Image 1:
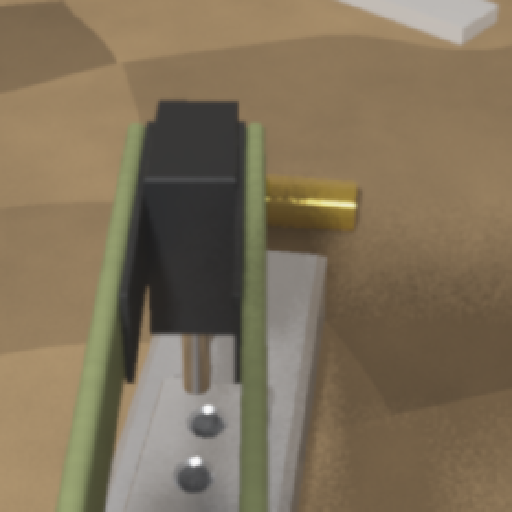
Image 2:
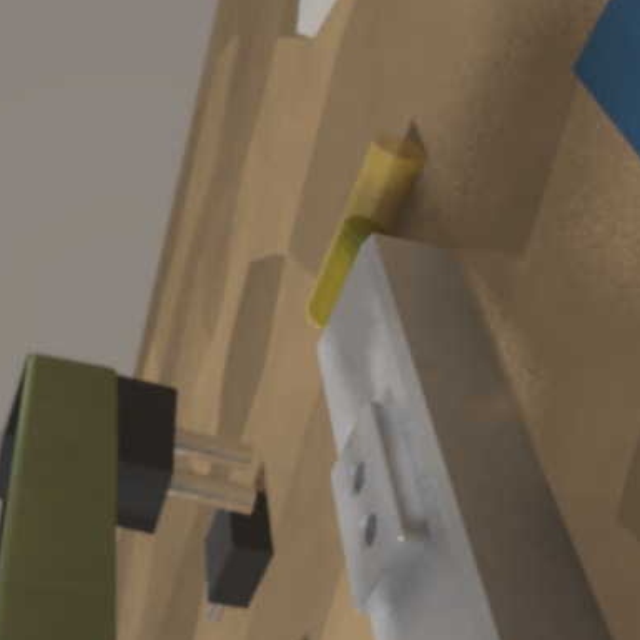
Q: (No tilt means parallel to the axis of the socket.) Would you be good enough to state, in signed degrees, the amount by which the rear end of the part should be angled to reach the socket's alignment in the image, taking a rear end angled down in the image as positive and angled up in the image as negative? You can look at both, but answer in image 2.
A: +3°
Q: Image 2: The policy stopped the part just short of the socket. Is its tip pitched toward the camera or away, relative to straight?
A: Its tip is pitched toward the camera.
